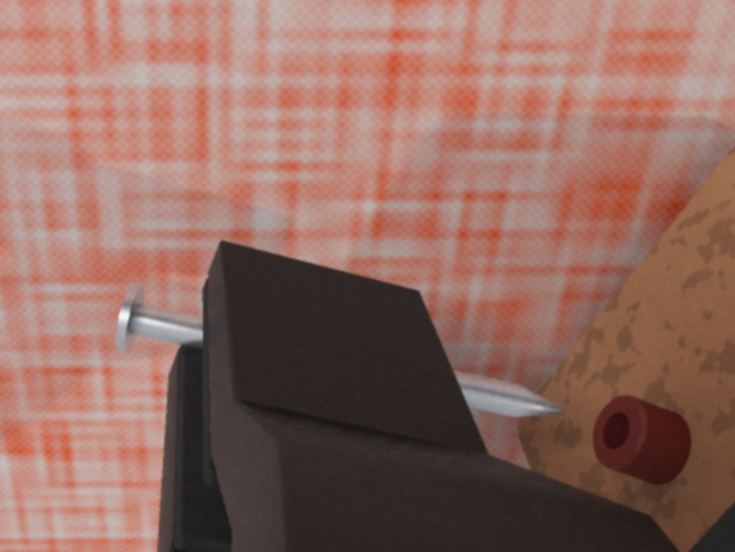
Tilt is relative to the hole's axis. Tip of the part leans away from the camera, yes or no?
No
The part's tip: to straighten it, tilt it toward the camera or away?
Away, by 18°.
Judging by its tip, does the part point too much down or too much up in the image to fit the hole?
up
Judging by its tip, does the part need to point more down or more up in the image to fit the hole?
down
